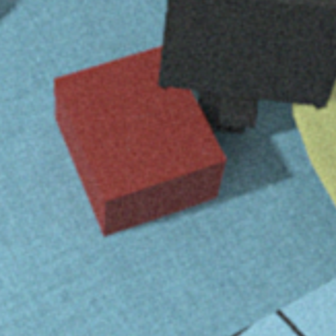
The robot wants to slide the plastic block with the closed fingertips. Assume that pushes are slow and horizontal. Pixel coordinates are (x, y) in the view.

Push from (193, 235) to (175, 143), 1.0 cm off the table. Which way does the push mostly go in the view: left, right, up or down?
up

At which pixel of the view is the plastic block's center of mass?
(135, 138)

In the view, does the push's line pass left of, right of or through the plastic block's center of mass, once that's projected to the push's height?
Right of it

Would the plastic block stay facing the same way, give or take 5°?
No.
